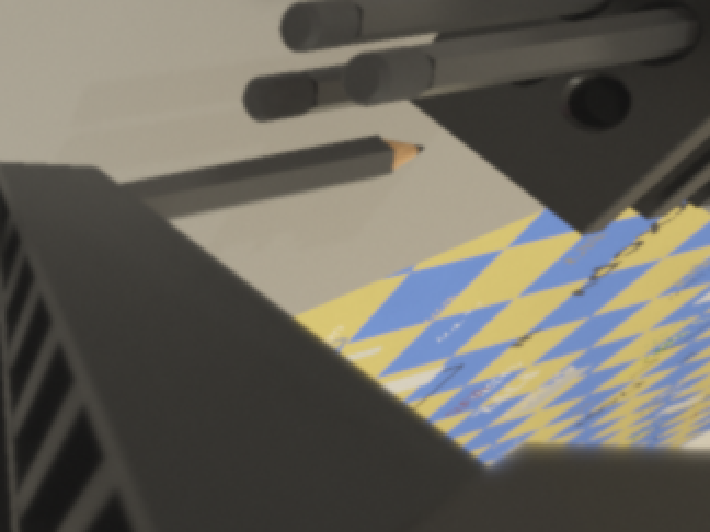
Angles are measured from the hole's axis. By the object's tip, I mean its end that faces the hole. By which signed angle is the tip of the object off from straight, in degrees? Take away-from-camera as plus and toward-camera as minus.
-2°
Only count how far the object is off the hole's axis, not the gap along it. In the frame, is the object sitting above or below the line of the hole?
Below
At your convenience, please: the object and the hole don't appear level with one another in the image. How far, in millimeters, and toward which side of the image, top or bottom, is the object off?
Toward the bottom, 2 mm
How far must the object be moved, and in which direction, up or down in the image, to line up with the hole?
2 mm up
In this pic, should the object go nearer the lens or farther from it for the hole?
Nearer
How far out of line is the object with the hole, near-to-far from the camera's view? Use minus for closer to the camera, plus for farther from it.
+4 mm
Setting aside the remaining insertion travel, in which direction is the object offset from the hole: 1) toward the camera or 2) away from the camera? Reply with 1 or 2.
2
